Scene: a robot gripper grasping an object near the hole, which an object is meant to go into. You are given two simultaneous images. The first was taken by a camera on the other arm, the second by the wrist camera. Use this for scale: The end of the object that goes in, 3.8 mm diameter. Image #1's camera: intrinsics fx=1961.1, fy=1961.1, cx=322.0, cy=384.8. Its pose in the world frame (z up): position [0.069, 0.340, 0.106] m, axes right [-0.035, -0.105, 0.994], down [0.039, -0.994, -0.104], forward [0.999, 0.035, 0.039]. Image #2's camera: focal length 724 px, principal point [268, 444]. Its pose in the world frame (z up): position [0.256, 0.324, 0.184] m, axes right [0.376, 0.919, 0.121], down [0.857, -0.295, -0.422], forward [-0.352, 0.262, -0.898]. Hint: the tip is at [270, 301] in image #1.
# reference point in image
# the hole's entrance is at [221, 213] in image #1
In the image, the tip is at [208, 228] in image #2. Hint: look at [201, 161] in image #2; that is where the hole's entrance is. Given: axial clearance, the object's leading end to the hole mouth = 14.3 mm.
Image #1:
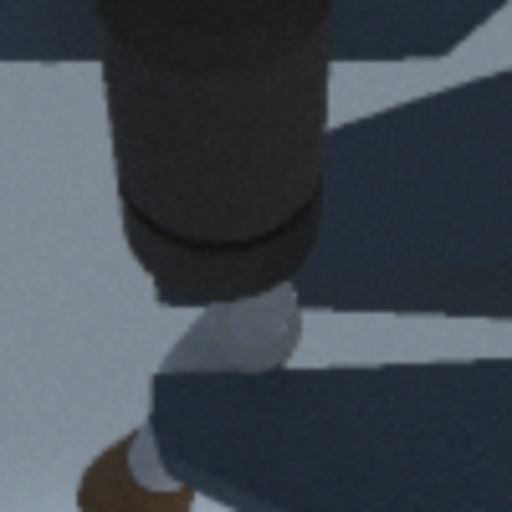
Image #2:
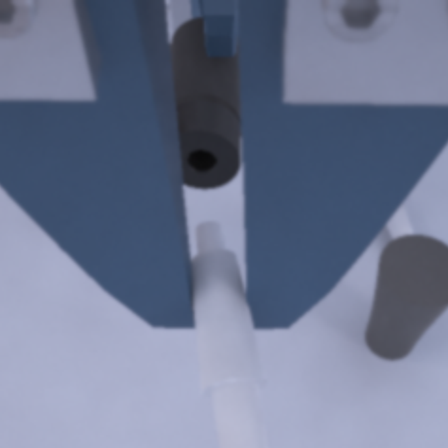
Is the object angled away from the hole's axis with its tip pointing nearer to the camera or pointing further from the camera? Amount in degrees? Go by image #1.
10.0° nearer
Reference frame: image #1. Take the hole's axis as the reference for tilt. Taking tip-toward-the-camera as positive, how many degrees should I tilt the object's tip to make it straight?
-10.0 degrees
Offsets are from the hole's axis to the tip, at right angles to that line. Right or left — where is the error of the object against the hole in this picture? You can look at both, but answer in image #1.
Right
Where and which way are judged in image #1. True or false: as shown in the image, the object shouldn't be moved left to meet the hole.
False
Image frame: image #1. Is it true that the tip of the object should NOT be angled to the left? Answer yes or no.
no
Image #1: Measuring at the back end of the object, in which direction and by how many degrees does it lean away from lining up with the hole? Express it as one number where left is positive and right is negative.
+10.8°
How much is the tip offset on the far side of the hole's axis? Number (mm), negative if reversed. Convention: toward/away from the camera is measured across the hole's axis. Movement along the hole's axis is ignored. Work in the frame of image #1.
+1.5
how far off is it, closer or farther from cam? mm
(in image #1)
farther, 1.5 mm
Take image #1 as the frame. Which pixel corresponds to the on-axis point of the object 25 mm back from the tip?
[206, 395]
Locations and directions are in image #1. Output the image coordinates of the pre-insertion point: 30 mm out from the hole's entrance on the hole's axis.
[229, 420]
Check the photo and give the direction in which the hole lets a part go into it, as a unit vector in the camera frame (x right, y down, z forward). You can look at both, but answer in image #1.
[0.03, -0.41, -0.91]
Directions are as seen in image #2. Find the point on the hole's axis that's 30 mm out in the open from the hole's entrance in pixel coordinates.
[193, 341]
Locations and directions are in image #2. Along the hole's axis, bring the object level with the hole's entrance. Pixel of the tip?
[211, 146]
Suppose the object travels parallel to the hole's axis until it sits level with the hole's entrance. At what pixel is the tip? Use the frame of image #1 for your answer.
[271, 190]
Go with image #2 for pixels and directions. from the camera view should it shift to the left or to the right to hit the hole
to the left
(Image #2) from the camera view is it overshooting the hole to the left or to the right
to the right
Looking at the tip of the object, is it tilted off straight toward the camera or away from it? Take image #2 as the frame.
Toward
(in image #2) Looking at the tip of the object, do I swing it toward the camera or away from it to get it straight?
Away
